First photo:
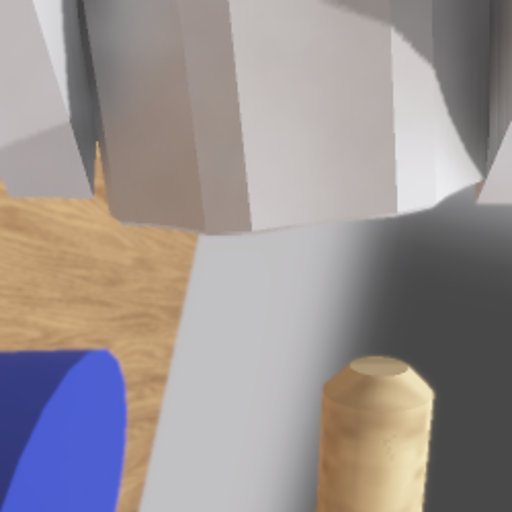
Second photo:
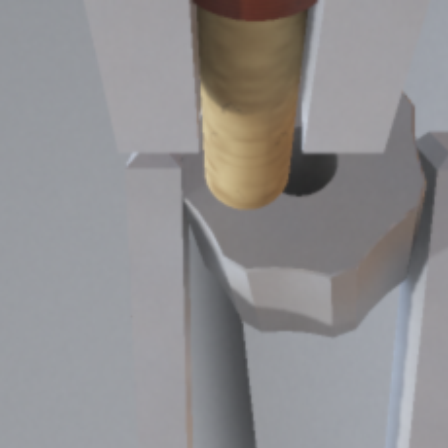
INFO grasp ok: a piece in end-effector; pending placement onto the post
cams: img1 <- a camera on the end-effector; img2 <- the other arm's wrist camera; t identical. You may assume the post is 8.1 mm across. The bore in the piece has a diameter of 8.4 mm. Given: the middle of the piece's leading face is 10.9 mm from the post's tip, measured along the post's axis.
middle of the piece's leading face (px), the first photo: (296, 191)
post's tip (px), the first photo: (379, 366)
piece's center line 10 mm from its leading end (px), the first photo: (284, 47)
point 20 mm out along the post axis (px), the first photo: (400, 70)
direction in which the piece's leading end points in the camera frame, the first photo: [0.11, 0.89, 0.44]
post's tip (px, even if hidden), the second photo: (246, 180)
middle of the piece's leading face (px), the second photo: (300, 161)
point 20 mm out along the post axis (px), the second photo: (244, 260)
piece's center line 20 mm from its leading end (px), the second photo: (307, 235)
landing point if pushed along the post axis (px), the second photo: (308, 107)
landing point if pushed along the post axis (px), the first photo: (292, 331)
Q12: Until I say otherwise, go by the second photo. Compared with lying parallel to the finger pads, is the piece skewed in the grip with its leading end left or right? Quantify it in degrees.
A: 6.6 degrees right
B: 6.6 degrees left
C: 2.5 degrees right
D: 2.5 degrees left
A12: B
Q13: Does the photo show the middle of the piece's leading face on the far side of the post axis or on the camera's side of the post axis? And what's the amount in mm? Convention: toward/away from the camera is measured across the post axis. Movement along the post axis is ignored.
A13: far side, 8.5 mm
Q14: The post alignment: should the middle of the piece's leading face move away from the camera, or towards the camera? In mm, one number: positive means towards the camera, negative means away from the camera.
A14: 8.5
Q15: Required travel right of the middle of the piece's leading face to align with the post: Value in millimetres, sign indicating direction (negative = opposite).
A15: -5.4
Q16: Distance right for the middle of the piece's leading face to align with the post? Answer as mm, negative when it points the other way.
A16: -5.4
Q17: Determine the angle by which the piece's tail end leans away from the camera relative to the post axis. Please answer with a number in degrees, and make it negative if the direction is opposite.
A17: 0.8
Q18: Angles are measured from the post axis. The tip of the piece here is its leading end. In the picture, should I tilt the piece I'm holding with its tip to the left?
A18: No
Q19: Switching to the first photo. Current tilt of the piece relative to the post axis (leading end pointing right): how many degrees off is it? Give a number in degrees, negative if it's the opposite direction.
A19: 6.6
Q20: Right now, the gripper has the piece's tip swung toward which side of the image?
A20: Right
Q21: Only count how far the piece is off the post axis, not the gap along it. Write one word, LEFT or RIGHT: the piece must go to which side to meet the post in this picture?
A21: RIGHT
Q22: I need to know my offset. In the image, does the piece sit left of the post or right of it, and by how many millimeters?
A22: Left of it, 6.7 mm
